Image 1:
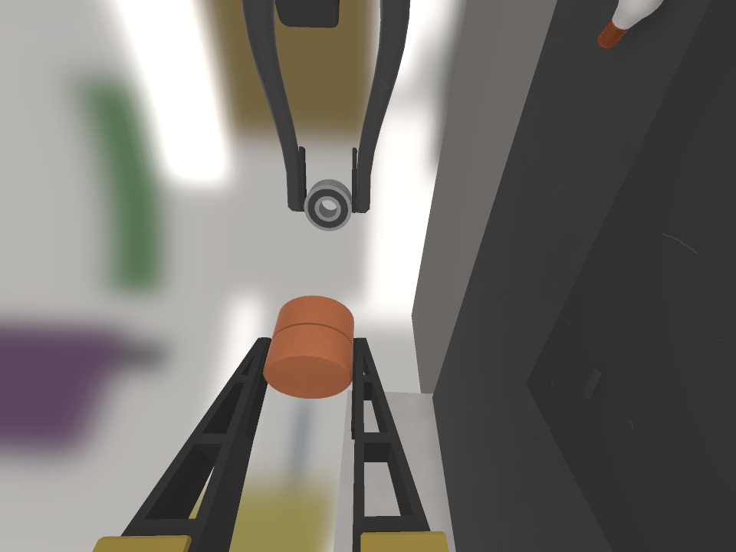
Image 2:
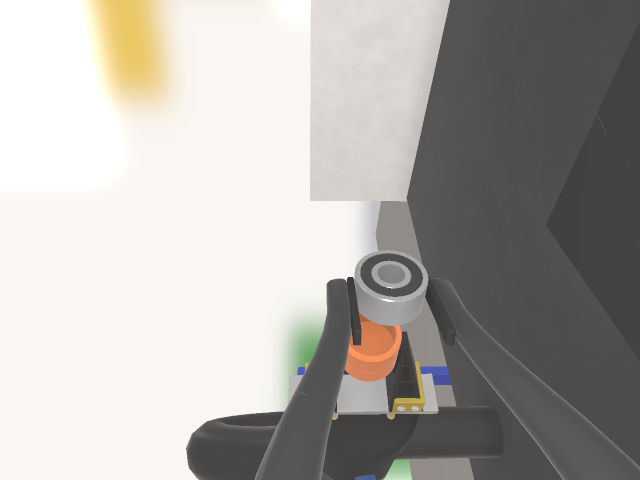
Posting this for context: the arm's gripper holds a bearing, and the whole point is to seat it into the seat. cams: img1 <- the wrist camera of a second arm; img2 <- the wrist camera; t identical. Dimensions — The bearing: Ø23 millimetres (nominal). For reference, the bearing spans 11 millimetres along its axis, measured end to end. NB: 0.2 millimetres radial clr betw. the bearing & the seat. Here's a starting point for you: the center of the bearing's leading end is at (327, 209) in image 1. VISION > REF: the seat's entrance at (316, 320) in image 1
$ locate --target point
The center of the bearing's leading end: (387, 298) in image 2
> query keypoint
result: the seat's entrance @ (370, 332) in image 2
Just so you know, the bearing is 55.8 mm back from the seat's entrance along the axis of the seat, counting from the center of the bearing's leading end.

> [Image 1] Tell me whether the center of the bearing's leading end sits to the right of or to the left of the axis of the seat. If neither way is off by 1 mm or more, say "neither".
Left

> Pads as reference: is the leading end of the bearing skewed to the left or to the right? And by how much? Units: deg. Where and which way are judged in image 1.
0 degrees

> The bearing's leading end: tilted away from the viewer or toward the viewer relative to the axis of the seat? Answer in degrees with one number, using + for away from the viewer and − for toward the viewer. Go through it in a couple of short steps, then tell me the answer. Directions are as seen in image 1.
Leading end at (327, 209)
10 mm back along its center line: (330, 202)
If it were straight, that would be at (329, 199)
The difference has a component of 3.1 px away from the viewer
At about 1.76 px/mm, that's 3.1 / 1.76 = 1.8 mm
Its rear end leans asin(1.8 / 10) = 10° that way, so its leading end points toward the viewer
=> -10

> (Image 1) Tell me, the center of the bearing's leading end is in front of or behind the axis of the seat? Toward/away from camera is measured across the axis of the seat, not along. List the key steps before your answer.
Image 1: leading end at (327, 209), seat at (316, 320)
Image 2: leading end at (387, 298), seat at (370, 332)
Let g be the gap along the axis, d the offset away from image 1's camera, and s the offset to the right in image 1
s ≈ -2.7 mm
In image 1 it looks 53.6 mm out along the axis: 0.78 g - 0.63 d - 0.01 s = 53.6
In image 2 it looks 11.9 mm out along the axis: 0.46 g + 0.81 d + 0.35 s = 11.9
Solving: g = 55.9 mm, d = -15.9 mm
=> In front
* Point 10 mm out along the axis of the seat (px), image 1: (319, 301)
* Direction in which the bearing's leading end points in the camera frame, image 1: [0.00, 0.52, -0.85]
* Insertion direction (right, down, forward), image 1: [0.01, 0.67, -0.74]
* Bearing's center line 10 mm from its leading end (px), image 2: (390, 276)
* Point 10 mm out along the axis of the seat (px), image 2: (372, 321)
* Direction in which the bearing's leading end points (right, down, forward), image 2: [0.01, 0.77, 0.64]
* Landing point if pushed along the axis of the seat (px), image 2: (375, 366)
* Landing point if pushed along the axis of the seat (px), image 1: (314, 290)
